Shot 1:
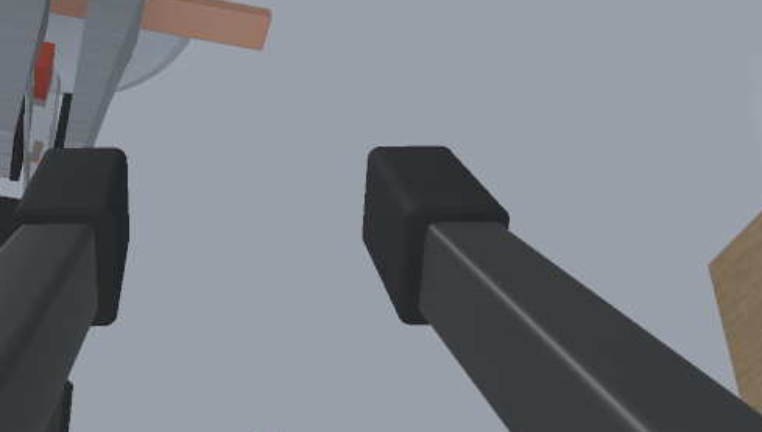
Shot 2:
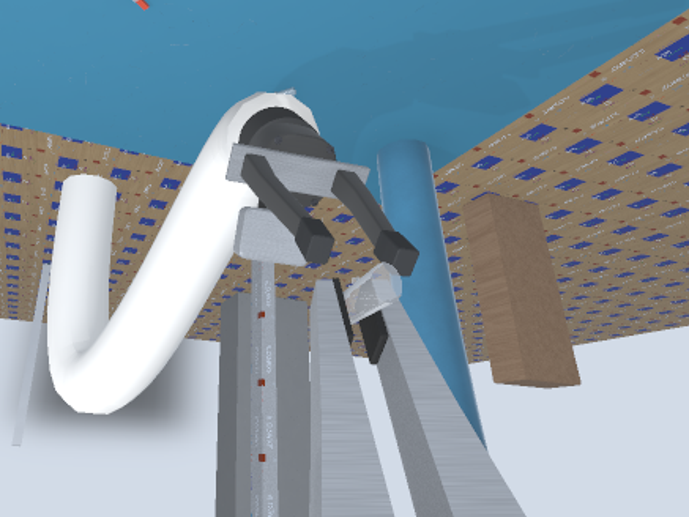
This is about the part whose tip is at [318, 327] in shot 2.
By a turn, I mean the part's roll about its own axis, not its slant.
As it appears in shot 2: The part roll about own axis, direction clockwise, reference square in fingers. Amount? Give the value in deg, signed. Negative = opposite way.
-6

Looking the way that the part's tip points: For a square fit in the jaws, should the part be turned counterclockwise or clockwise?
clockwise
